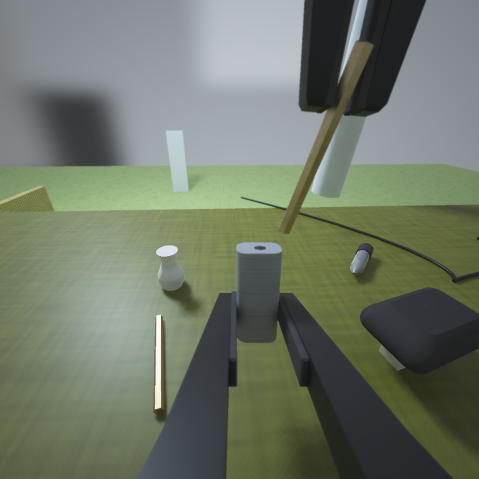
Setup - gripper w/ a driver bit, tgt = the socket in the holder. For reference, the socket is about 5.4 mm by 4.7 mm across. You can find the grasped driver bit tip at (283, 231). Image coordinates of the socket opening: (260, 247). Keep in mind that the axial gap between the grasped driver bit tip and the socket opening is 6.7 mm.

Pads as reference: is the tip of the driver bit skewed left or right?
left
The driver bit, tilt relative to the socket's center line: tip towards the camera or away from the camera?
away
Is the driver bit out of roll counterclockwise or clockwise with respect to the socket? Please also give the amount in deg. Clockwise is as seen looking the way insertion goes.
Can't tell exactly from this view: somewhere between 36° clockwise and 1° clockwise. A closer look or another angle would help.
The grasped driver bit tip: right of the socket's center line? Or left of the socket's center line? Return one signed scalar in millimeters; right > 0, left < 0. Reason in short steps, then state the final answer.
Tip at (283, 231), socket at (260, 247)
Gap along the axis ≈ 6.7 mm
Pushed straight in, it lands at (282, 247)
Its miss has a component of 22.5 px right
Scale that way ≈ 2.57 px/mm
Offset = 22.5 / 2.57 = 8.8 mm
So: +8.8
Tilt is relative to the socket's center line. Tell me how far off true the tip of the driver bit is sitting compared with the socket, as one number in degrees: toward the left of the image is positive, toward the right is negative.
16°
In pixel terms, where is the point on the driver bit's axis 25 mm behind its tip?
(310, 168)
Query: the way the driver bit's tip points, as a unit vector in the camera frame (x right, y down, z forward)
[-0.23, 0.79, 0.57]
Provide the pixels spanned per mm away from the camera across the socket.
0.9
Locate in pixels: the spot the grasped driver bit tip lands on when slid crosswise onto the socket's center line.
(260, 231)
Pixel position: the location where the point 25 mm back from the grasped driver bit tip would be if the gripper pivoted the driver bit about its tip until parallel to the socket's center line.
(288, 162)
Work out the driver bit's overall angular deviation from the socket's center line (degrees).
22
